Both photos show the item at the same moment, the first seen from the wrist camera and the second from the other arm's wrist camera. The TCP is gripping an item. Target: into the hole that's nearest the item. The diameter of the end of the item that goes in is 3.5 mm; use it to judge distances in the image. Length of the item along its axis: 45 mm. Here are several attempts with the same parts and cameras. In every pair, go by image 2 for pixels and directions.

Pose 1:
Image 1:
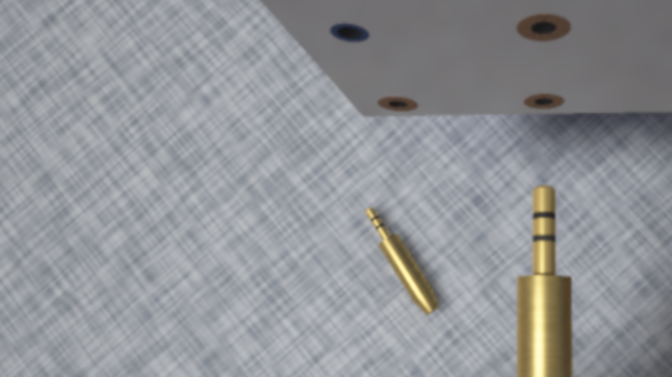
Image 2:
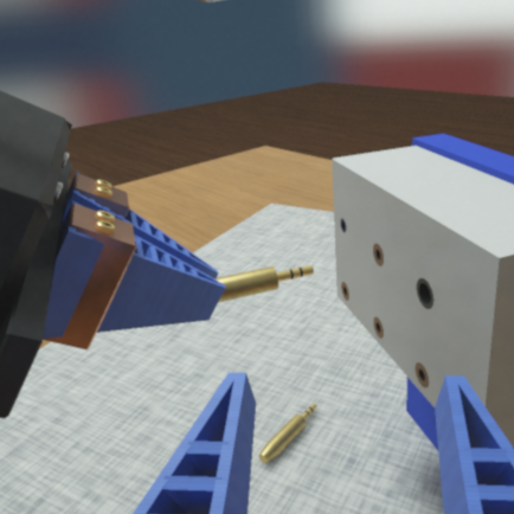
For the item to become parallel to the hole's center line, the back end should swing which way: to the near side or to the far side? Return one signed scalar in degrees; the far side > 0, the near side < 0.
0
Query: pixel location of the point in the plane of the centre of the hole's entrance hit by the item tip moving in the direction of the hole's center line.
[378, 255]

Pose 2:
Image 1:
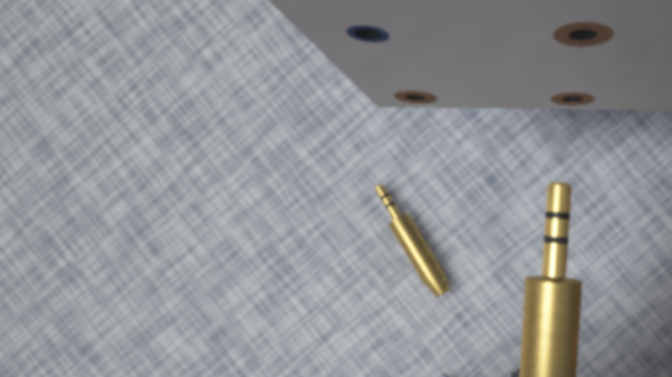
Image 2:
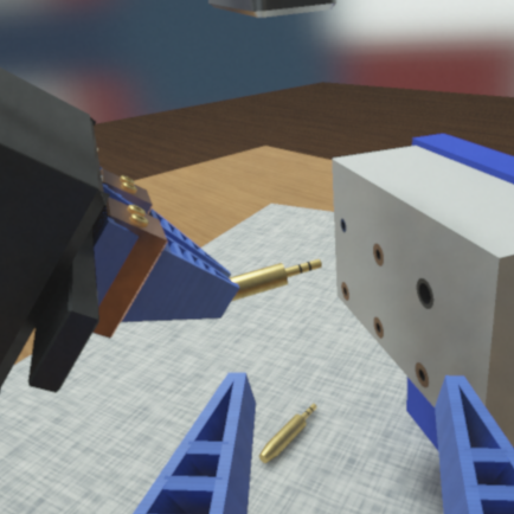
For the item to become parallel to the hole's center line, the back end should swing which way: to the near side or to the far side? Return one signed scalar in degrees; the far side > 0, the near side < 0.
-4
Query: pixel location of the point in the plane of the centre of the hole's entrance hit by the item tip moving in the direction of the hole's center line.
[374, 251]
